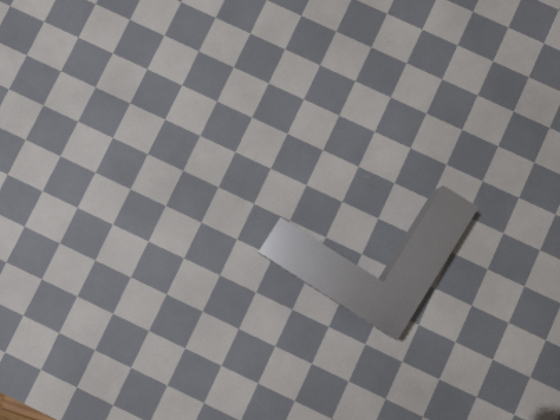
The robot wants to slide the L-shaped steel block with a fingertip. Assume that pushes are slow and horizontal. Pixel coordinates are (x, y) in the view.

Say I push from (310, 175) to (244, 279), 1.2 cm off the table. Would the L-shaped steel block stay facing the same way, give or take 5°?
No.
